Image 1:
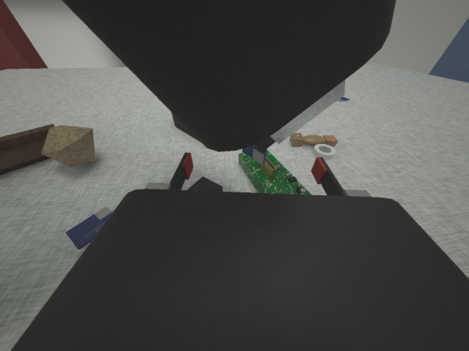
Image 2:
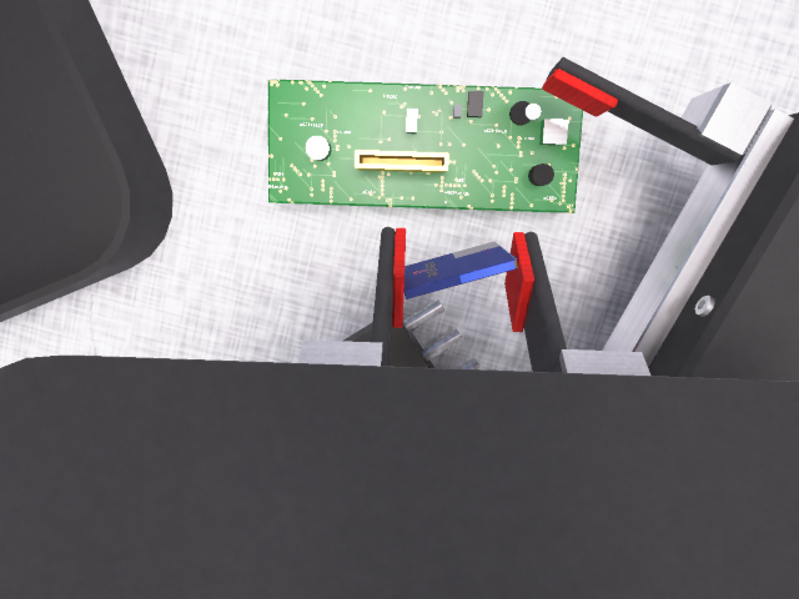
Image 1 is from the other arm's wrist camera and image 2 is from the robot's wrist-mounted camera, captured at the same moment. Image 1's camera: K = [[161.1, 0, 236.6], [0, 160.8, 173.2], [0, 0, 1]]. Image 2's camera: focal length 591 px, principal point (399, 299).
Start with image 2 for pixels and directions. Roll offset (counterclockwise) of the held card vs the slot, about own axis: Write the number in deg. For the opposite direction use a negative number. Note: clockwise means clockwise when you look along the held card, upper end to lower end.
18

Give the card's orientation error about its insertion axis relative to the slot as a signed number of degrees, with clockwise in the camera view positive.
-18°

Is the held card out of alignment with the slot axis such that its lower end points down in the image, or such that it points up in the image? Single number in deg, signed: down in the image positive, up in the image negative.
-2

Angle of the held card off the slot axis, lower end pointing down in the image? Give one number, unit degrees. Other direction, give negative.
-2

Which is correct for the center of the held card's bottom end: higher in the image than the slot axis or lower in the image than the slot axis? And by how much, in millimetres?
25.8 mm lower

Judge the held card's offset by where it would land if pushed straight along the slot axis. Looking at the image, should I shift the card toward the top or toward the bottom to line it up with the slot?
Shift it toward the top of the image.

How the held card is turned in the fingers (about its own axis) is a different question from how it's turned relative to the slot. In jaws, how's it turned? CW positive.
-18°

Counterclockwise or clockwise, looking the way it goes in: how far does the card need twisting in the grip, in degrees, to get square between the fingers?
clockwise, 18 degrees

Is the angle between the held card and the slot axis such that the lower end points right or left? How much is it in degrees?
0 degrees
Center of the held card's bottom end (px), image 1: (252, 157)
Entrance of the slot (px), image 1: (267, 161)
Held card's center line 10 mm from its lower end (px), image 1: (253, 147)
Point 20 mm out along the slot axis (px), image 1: (270, 144)
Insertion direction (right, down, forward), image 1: [-0.01, 0.74, 0.68]
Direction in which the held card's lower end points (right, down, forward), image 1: [0.03, 0.72, 0.69]
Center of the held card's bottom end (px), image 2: (449, 257)
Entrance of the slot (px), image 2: (401, 160)
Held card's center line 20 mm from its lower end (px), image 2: (456, 270)
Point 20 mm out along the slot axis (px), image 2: (400, 155)
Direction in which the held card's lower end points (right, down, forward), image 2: [0.01, -0.21, 0.98]
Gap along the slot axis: 21.3 mm
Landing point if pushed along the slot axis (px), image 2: (444, 250)
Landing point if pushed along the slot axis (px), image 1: (251, 176)
